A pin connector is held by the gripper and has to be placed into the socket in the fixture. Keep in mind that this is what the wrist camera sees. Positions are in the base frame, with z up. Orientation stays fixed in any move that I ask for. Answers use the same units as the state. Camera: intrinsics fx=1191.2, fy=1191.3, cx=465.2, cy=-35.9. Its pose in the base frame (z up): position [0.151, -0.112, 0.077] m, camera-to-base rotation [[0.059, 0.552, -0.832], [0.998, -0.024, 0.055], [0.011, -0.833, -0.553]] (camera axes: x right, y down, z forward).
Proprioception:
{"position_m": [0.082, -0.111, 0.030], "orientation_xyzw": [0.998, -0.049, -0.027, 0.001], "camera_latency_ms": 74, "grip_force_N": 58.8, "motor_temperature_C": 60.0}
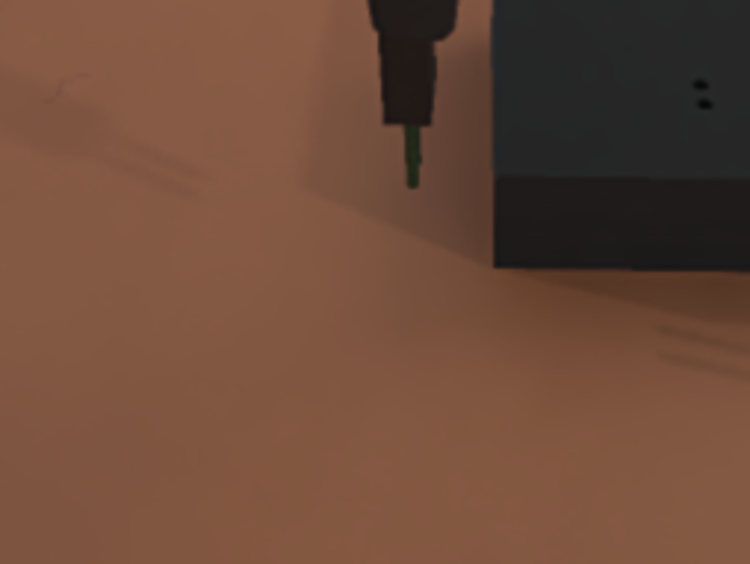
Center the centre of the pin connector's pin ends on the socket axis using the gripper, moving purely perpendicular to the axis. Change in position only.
[-0.010, 0.025, 0.000]

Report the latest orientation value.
[0.998, -0.049, -0.027, 0.001]

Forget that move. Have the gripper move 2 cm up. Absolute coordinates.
[0.082, -0.111, 0.050]
